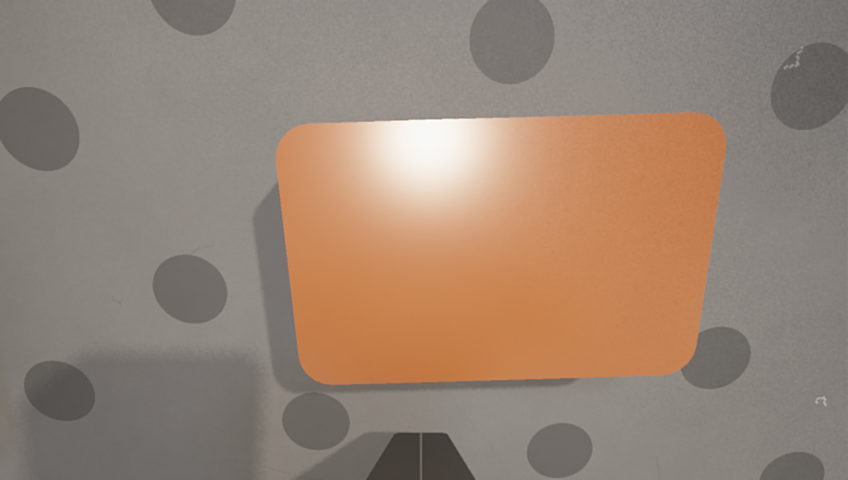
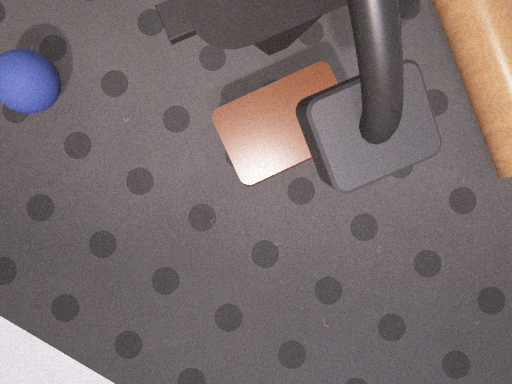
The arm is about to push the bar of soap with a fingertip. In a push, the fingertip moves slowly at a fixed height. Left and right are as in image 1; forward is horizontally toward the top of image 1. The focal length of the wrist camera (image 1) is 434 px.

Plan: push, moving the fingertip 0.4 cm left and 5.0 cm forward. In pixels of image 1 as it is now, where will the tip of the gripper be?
[404, 247]

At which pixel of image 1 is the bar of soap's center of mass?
[489, 243]

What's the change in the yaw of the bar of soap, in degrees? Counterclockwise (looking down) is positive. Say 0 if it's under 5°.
-24
